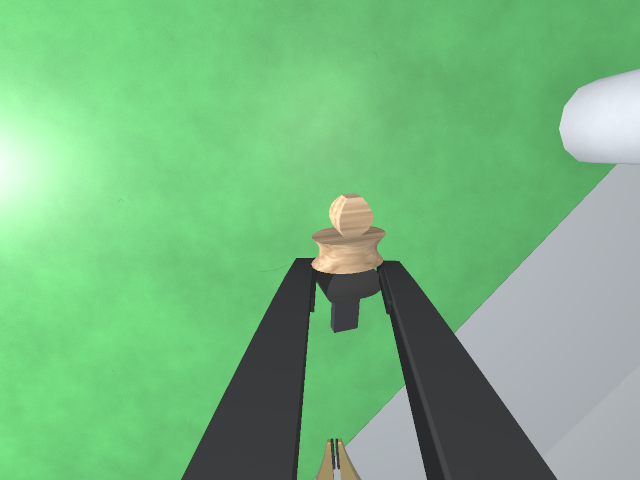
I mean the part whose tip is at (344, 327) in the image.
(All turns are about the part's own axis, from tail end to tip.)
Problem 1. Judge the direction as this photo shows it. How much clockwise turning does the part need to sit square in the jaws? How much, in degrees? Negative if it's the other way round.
21

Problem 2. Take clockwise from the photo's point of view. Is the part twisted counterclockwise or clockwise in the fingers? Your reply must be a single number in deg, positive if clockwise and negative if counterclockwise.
-21
